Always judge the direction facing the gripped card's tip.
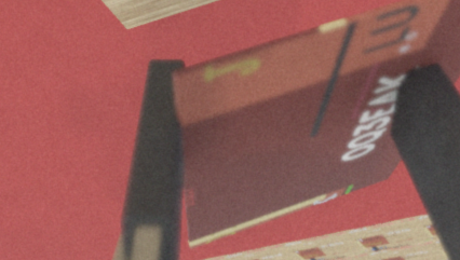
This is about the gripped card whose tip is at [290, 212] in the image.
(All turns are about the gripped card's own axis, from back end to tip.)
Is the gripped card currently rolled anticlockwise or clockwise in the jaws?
clockwise

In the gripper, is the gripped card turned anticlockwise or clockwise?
clockwise
